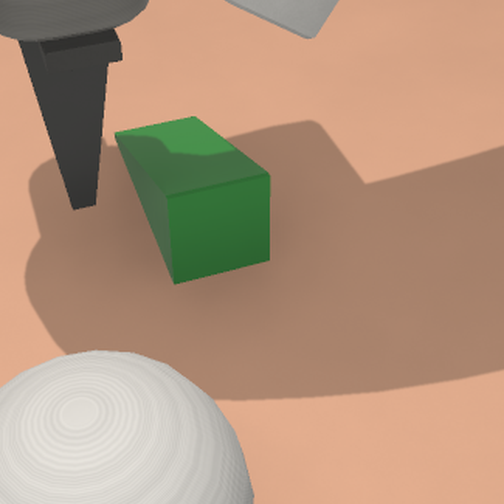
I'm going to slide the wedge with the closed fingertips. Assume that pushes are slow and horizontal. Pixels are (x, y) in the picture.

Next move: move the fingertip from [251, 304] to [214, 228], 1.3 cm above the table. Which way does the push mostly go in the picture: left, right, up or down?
up

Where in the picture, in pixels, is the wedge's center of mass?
[193, 188]

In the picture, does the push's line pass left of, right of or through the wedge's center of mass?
Through it

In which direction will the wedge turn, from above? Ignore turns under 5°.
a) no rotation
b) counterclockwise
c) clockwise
a
